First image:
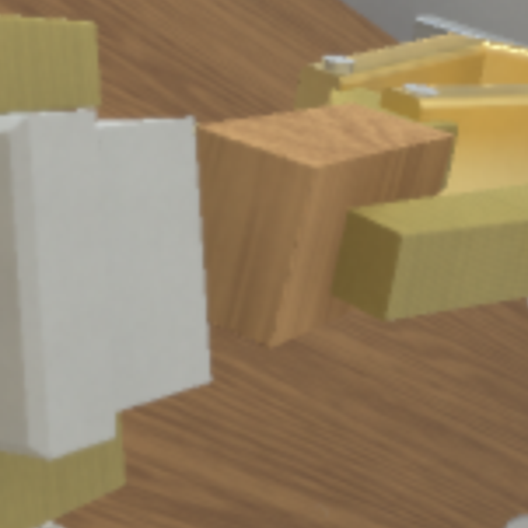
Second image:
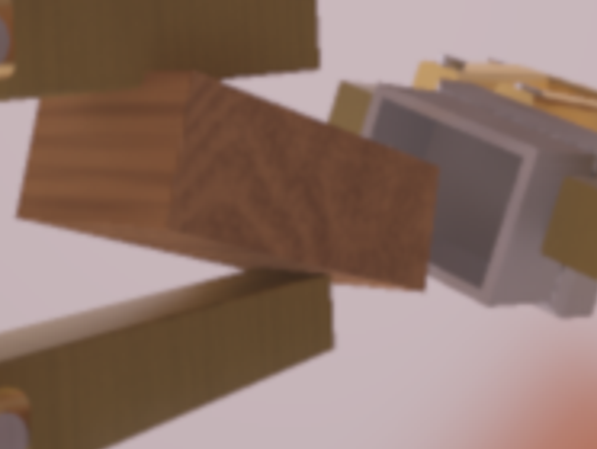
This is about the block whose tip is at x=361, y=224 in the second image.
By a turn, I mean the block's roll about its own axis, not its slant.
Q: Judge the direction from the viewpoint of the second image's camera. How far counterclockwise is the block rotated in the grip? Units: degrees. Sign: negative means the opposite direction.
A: 0
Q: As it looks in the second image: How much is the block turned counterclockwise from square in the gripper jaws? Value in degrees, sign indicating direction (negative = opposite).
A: 0
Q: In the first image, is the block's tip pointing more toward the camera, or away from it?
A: toward
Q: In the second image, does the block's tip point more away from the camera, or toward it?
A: away
